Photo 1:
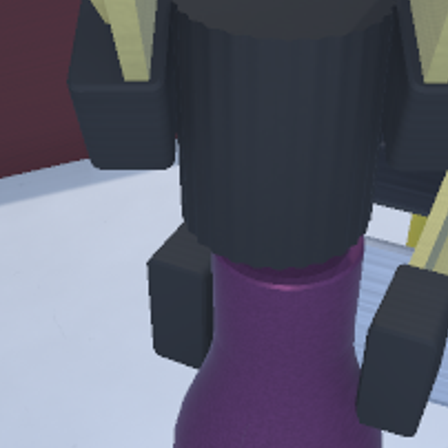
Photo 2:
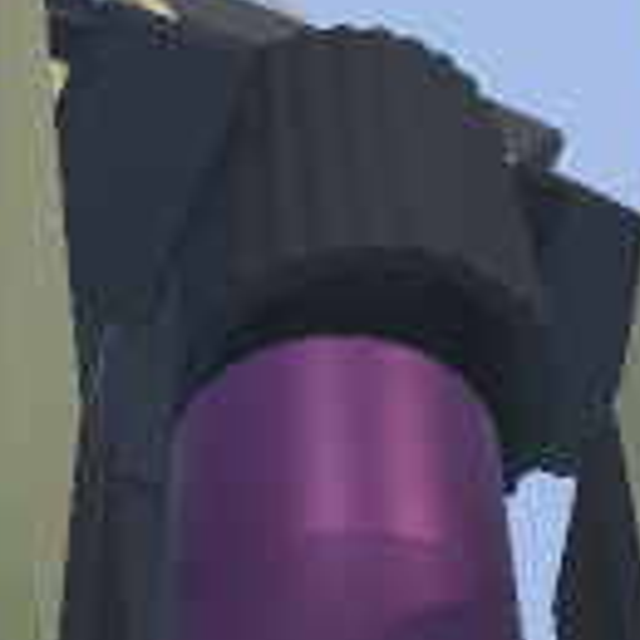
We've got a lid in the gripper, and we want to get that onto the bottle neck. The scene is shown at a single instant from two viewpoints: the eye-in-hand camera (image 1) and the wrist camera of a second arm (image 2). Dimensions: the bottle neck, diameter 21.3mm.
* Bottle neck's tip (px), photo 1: (288, 236)
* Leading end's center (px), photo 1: (276, 205)
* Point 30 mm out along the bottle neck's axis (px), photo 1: (295, 35)
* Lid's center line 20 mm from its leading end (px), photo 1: (281, 77)
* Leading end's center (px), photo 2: (369, 406)
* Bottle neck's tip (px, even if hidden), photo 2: (335, 458)
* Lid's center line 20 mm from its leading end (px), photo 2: (351, 243)
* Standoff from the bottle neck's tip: 4 mm
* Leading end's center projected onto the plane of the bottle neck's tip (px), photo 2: (372, 446)
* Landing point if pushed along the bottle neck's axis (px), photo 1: (275, 227)
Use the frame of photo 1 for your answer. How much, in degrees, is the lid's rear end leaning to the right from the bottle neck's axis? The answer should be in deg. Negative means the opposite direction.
0
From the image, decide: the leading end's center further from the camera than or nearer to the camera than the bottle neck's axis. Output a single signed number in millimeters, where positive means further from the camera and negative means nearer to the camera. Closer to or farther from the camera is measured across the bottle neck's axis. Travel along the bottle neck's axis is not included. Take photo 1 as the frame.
2
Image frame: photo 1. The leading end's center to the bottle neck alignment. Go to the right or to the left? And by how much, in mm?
2 mm right
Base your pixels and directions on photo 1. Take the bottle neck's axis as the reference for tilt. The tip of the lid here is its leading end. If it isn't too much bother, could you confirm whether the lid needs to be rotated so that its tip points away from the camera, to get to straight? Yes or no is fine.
No
